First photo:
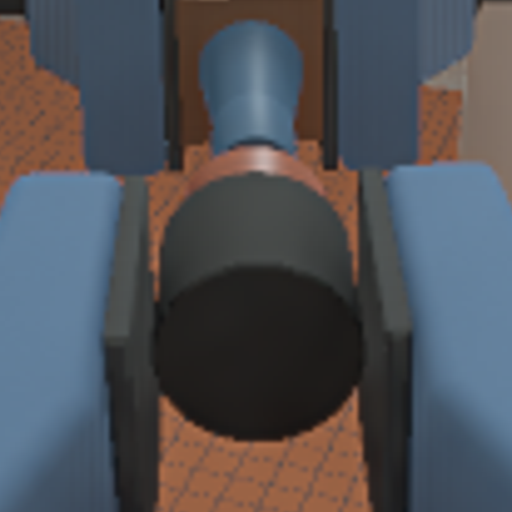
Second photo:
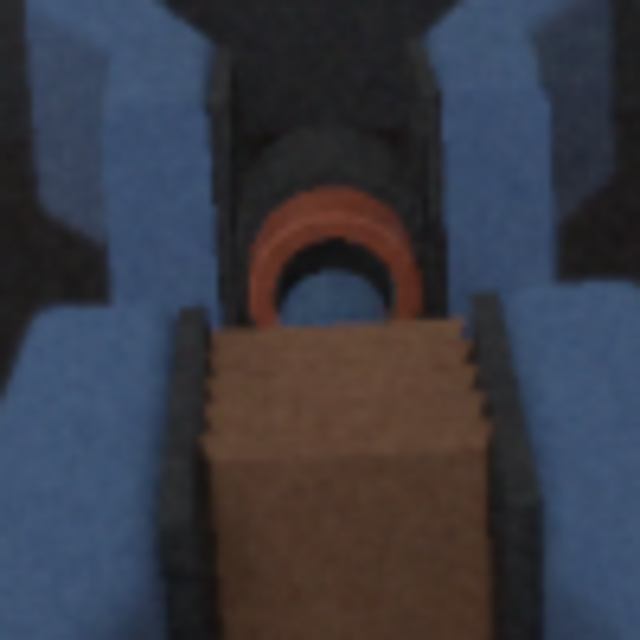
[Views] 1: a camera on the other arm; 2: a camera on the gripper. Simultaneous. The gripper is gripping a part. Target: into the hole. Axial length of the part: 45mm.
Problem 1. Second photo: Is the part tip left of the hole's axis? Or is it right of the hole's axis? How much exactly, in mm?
left, 0.2 mm
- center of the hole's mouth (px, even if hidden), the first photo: (254, 213)
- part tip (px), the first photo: (255, 175)
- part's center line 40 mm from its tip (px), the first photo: (249, 24)
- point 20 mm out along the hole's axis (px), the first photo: (251, 121)
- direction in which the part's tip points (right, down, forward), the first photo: [0.05, 0.26, -0.96]
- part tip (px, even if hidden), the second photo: (333, 321)
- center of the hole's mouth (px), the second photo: (334, 296)
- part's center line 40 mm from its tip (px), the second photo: (351, 548)
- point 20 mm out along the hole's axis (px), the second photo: (340, 386)
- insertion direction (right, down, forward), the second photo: [-0.04, -0.11, 0.99]
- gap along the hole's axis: 7.0 mm
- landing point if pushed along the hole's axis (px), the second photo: (332, 293)
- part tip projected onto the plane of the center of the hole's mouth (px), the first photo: (256, 210)
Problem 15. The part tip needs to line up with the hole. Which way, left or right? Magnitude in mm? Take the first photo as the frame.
left, 0.2 mm
